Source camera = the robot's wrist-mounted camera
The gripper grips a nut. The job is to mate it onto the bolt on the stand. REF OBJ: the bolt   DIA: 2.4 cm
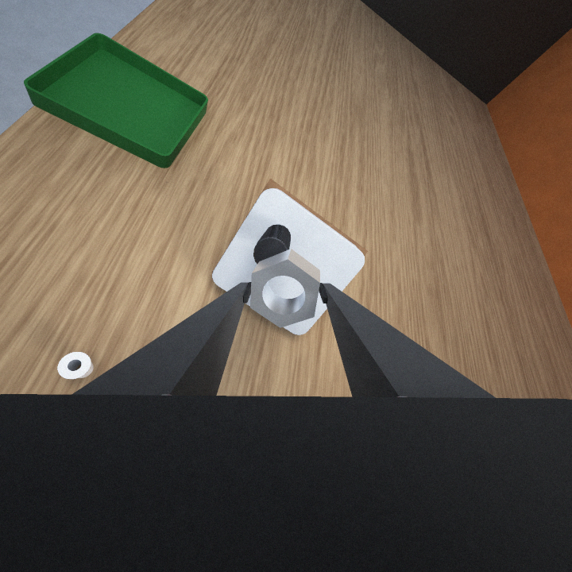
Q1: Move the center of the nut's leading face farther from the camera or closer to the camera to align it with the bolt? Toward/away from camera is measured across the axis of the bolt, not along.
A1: Closer

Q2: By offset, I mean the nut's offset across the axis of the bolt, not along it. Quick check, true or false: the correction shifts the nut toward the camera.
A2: True

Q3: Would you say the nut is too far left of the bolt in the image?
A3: No

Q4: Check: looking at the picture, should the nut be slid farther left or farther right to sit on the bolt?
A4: Farther left

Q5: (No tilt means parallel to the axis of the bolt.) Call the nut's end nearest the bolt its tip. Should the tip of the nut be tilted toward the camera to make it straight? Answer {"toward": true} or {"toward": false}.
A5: {"toward": false}

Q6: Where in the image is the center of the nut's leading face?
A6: [287, 281]

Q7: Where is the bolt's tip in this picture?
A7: [270, 254]

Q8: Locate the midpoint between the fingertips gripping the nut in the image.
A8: [285, 285]

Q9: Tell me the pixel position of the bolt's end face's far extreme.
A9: [267, 269]

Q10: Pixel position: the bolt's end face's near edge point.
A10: [274, 238]

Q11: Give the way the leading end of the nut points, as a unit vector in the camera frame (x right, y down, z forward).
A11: [0.11, -0.41, 0.90]

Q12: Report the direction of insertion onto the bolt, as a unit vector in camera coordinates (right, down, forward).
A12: [0.05, -0.36, 0.93]

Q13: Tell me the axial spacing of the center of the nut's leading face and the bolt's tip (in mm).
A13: 10.6 mm

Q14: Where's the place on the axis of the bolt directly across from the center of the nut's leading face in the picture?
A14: [269, 258]

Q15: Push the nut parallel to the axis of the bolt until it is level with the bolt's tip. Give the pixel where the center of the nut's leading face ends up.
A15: [288, 276]
